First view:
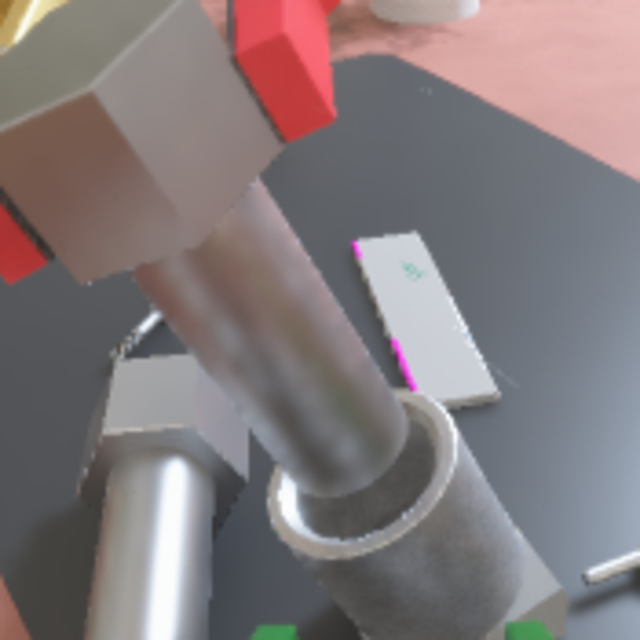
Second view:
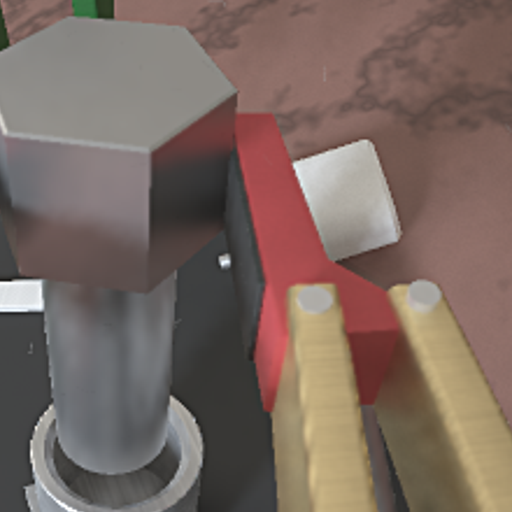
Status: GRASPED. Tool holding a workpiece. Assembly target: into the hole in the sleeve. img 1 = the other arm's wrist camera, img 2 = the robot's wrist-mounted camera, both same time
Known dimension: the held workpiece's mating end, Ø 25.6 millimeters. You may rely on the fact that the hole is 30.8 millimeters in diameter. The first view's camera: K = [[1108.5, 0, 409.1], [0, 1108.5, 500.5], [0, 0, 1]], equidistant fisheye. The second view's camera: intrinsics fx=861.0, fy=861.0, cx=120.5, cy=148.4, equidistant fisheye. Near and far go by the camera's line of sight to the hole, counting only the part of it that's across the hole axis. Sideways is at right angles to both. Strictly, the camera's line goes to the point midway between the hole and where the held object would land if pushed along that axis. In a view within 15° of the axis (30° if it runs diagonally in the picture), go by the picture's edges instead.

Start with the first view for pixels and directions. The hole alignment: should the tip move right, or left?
left
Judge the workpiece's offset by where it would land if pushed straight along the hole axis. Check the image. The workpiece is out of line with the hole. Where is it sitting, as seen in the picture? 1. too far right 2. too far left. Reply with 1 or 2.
1
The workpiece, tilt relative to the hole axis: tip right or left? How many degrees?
0°
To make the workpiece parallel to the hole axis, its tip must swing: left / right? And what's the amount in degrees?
0°
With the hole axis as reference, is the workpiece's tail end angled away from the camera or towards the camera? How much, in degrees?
0°
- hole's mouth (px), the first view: [358, 468]
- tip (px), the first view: [346, 442]
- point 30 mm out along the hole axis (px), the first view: [288, 370]
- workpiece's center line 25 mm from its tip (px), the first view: [286, 357]
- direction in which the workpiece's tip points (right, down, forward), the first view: [0.38, 0.56, 0.73]
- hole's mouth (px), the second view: [117, 446]
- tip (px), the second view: [112, 427]
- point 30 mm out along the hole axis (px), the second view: [115, 368]
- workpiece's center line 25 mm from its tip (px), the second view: [110, 360]
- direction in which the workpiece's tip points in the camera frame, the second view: [0.01, 0.80, 0.60]
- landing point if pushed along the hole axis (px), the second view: [112, 446]
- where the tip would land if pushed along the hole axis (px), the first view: [363, 466]
